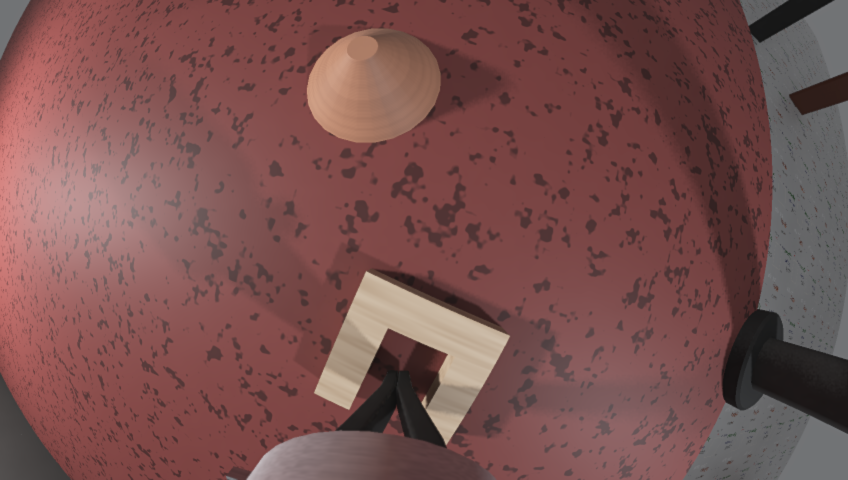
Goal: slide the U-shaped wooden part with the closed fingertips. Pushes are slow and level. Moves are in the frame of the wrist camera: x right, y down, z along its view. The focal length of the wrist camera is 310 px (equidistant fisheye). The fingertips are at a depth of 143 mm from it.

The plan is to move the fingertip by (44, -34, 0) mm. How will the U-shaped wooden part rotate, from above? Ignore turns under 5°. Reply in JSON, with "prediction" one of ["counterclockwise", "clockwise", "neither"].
{"prediction": "counterclockwise"}

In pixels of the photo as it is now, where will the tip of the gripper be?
(488, 316)

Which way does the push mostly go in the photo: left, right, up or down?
right

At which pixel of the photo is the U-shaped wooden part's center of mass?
(412, 355)

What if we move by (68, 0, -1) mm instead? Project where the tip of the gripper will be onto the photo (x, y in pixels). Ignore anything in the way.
(532, 376)

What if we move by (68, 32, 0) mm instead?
(524, 427)

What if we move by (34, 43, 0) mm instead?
(462, 446)
